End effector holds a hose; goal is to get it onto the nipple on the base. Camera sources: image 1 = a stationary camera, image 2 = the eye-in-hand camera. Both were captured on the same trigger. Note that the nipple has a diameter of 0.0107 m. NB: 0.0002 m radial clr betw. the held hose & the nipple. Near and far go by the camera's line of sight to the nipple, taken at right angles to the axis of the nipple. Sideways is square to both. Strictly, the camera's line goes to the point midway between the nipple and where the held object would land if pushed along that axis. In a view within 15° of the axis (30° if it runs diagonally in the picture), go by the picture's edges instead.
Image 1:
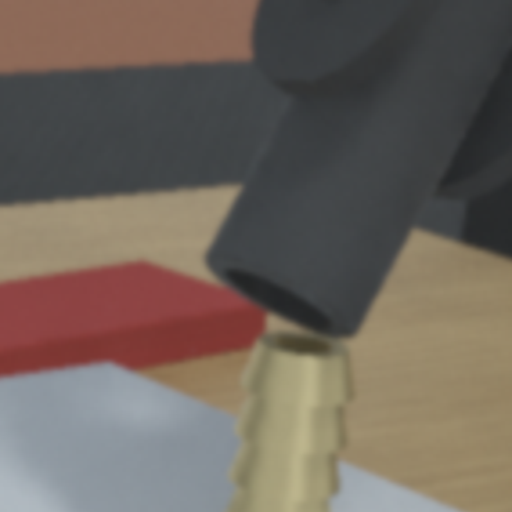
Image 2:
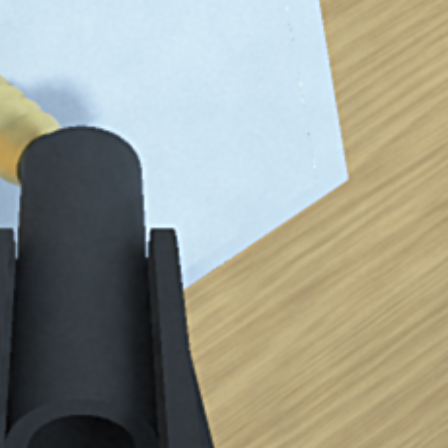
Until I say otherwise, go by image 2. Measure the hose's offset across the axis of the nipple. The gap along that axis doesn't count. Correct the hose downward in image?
Yes
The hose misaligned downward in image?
No
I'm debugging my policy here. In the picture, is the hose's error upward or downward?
Upward
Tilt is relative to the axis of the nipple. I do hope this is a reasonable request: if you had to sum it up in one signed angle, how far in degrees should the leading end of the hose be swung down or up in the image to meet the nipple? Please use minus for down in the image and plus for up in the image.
-31°
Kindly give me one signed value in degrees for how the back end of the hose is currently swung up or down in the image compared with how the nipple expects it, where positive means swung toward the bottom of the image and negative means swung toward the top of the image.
+31°
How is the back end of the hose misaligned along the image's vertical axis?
Tilted down
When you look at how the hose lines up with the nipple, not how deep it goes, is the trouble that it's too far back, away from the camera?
Yes
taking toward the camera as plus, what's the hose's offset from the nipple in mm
-2.3 mm
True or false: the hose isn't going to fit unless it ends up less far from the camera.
True
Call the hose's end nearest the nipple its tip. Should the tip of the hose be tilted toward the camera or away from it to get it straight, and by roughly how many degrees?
Toward the camera, 13°
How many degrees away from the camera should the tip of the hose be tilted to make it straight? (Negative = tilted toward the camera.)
-13°
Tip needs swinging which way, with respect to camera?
Toward the camera.
